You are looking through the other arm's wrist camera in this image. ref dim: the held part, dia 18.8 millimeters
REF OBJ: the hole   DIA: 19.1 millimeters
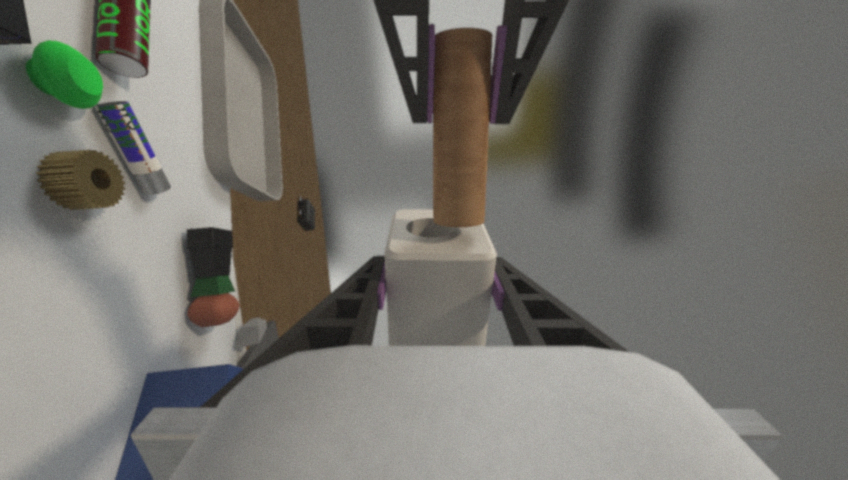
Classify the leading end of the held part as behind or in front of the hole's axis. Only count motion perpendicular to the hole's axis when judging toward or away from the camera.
In front
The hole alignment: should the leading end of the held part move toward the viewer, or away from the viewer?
Away
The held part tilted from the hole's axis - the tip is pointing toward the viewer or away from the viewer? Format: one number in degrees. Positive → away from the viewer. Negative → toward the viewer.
-8.3
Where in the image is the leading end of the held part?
[458, 220]
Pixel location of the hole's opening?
[429, 227]
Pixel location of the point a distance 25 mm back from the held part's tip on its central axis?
[460, 150]
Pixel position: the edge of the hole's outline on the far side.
[431, 218]
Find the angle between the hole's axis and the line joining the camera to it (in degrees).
66.6
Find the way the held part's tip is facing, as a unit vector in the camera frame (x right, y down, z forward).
[0.01, 0.95, 0.30]
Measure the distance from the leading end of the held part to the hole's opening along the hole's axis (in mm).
5.3
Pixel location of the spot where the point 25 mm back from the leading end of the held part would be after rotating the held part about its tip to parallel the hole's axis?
[463, 151]
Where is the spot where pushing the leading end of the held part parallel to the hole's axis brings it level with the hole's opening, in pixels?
[457, 233]
